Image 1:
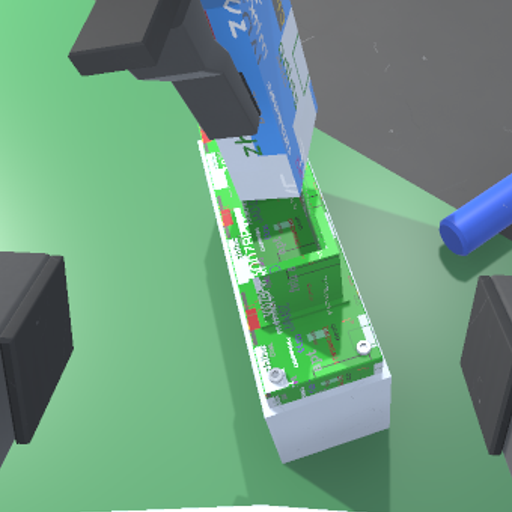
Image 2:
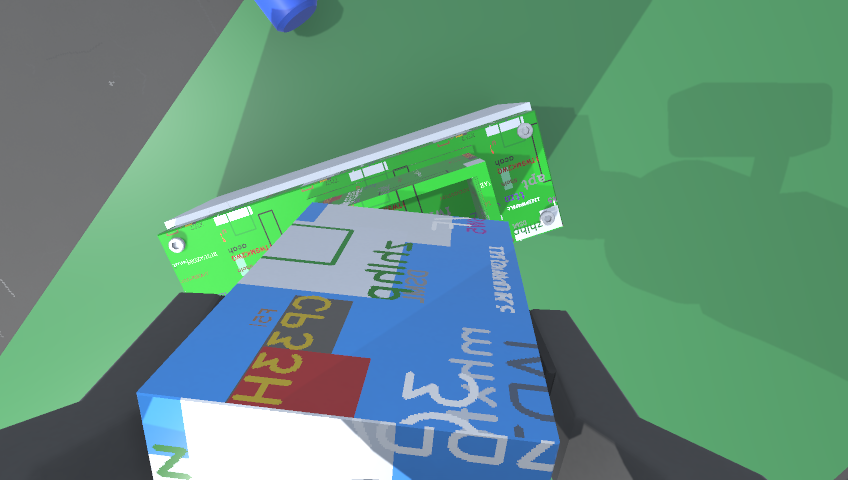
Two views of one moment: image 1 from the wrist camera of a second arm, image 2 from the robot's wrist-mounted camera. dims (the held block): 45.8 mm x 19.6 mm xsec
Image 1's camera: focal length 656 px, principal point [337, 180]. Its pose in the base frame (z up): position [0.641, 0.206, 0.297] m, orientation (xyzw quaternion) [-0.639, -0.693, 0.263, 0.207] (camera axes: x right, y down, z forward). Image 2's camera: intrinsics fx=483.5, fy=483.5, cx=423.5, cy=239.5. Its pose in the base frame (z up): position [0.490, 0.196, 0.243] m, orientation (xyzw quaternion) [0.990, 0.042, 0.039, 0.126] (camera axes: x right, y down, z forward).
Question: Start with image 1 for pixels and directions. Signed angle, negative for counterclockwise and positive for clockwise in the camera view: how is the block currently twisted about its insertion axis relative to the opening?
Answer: 22°
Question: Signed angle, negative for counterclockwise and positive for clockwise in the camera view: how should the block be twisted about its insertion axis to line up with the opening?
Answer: -22°
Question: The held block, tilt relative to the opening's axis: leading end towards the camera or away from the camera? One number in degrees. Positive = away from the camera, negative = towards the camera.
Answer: -10
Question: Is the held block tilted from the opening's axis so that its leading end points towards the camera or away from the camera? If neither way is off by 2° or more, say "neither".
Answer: Towards
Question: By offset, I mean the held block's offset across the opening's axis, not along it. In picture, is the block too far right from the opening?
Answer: Yes
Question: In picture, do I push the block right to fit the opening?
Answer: No
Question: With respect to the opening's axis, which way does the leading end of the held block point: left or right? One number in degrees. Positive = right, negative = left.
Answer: 6
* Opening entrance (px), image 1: [276, 202]
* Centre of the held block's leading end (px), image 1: [281, 151]
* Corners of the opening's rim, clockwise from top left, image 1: [230, 162], [290, 146], [327, 248], [259, 267]
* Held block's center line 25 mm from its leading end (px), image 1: [262, 91]
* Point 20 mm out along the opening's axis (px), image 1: [269, 168]
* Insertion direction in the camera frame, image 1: [0.05, 0.63, 0.78]
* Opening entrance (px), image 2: [407, 241]
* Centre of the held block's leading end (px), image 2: [406, 249]
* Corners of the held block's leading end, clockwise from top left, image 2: [312, 201], [508, 221], [496, 295], [313, 275]
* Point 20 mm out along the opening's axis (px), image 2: [410, 260]
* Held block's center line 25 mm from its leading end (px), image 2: [392, 302]
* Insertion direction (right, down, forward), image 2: [-0.07, -0.25, 0.97]
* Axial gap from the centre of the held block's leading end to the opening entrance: 27 mm
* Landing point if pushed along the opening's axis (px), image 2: [403, 224]
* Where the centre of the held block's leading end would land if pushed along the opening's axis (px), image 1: [290, 200]
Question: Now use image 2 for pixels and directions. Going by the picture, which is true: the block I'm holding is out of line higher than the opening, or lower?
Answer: higher
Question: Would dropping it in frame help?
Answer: Yes
